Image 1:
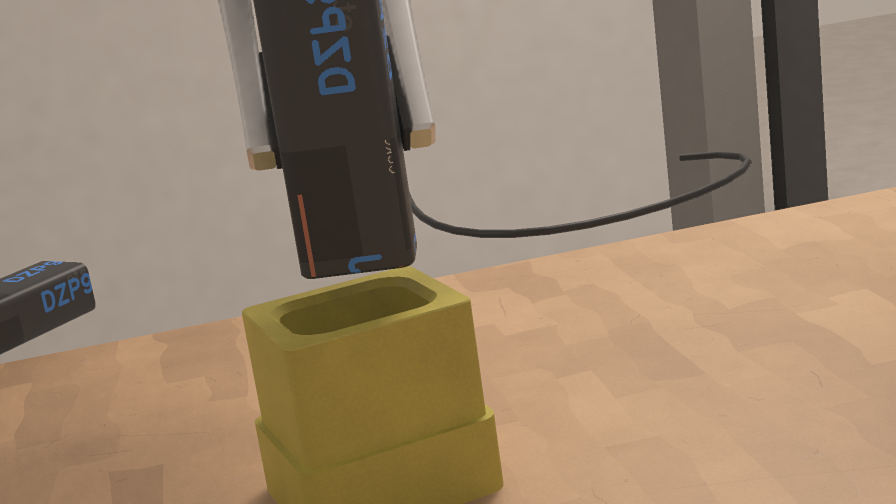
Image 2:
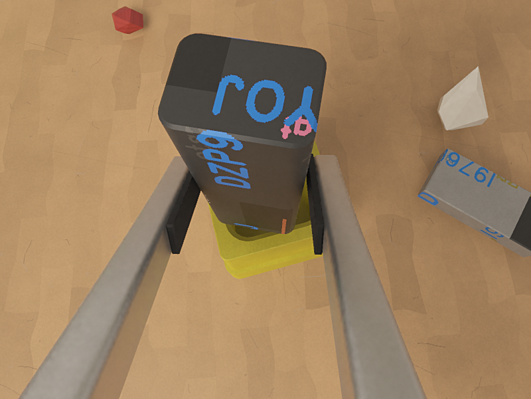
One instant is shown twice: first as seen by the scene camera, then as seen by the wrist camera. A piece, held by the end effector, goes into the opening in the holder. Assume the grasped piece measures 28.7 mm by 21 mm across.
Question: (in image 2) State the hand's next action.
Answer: Turn the piece 26° counterclockwise, as seen from its upper end. Shift the piece 4 mm right and 5 mm farther from the camera. Then push it straight in.
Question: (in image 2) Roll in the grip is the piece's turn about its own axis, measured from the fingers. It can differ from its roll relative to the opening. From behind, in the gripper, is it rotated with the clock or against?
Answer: with
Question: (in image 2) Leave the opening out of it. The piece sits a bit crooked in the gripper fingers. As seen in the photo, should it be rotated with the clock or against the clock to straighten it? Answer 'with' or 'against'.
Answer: against
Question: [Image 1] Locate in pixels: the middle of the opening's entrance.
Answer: [353, 304]
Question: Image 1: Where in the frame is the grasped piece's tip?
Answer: [360, 261]
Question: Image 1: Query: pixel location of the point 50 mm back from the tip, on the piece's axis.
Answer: [329, 66]
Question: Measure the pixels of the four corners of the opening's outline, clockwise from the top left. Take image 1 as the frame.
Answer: [270, 308], [396, 275], [438, 299], [304, 336]
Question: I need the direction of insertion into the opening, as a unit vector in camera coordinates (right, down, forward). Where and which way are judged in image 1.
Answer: [0.13, 0.95, 0.28]
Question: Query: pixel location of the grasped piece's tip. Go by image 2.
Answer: [259, 201]
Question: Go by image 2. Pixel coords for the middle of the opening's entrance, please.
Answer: [269, 195]
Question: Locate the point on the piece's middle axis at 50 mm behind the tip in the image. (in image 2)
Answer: [250, 139]
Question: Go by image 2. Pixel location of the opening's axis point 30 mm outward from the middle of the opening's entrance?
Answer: [268, 166]
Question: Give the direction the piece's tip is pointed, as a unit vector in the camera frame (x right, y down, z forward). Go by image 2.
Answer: [0.02, 0.30, 0.95]
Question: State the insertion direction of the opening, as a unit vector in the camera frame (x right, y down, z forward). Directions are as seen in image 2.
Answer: [0.02, 0.30, 0.95]
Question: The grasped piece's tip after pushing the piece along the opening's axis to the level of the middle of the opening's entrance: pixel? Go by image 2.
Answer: [259, 208]
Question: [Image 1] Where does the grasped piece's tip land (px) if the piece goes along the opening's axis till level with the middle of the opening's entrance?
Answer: [366, 295]
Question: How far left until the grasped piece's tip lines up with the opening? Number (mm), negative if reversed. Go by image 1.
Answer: 4
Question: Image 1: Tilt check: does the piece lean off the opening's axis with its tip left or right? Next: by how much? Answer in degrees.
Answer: 0°
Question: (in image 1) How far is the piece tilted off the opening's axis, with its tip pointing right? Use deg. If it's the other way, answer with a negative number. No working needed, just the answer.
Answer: 0
